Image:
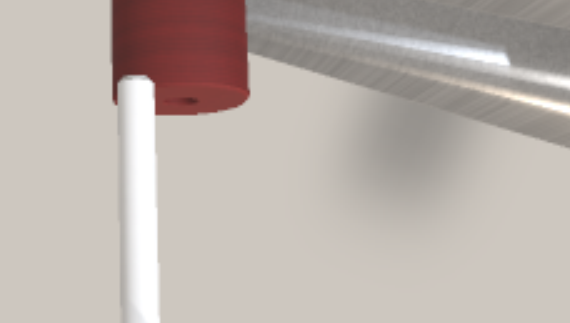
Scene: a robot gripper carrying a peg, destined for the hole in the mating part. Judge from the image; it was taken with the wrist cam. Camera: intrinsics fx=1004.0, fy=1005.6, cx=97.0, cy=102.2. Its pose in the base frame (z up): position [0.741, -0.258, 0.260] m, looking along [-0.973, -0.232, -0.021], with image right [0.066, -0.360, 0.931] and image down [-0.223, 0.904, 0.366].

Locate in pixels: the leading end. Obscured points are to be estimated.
(135, 77)
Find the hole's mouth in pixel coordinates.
(180, 101)
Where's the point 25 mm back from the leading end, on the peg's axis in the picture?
(139, 302)
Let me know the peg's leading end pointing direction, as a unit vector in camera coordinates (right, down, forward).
[-0.01, -0.97, 0.22]
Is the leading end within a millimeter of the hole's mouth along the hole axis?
Yes
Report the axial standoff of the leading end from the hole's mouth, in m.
0.000 m
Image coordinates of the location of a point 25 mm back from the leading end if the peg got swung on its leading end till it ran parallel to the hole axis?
(139, 302)
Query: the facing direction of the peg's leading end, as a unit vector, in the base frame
[0.00, -0.93, -0.37]
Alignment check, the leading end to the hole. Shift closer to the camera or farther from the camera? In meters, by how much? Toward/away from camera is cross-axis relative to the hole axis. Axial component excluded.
Farther, 0.015 m
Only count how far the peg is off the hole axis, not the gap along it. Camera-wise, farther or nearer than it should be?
Nearer
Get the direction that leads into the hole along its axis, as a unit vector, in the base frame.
[0.00, -0.93, -0.37]
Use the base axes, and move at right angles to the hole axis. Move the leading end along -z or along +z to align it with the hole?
+z
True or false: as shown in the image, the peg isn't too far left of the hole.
False
